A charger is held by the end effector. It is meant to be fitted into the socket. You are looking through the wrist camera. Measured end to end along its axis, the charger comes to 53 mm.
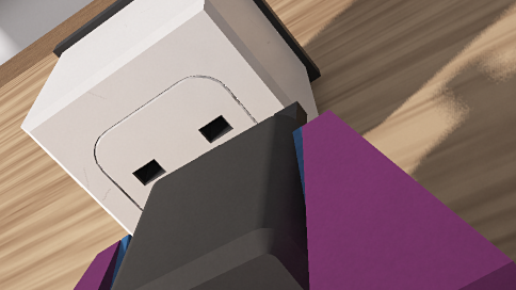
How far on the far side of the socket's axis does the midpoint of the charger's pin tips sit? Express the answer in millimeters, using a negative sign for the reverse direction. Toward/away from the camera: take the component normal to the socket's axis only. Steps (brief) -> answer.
Tip at (251, 134), socket at (182, 151)
Gap along the axis ≈ 12.6 mm
Pushed straight in, it lands at (249, 106)
Its miss has a component of 46.3 px towards the camera
Scale that way ≈ 3.36 px/mm
Offset = 46.3 / 3.36 = 13.8 mm
Answer: -13.8
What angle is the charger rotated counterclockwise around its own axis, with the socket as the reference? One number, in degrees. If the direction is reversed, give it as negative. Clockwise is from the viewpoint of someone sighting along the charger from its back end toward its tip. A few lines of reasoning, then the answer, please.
Across its tip, its midline runs from (204, 161) to (302, 106)
Matched to the socket, that would run from (204, 161) to (302, 106)
So it's rolled about 0°
Answer: 0
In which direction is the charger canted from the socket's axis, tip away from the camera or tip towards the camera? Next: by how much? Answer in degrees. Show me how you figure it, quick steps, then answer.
If it were straight, the charger would be seen about 33° from end-on
It's seen about 33° from end-on
Its back end leans 33 - 33 = 0°
Answer: 0°
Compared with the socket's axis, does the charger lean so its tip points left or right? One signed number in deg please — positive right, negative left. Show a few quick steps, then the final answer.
Tip at (251, 134)
30 mm back along its center line: (235, 223)
If it were straight, that would be at (258, 225)
The difference has a component of 22.9 px left
At about 5.35 px/mm, that's 22.9 / 5.35 = 4.3 mm
Its back end leans asin(4.3 / 30) = 8° that way, so its tip points right
Answer: 8
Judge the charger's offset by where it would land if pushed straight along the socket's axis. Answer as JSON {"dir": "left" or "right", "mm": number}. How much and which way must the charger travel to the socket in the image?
{"dir": "left", "mm": 16.9}
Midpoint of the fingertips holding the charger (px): (229, 206)
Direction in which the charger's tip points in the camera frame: [0.14, -0.35, 0.93]
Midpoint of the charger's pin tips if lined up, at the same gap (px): (178, 182)
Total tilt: 8°
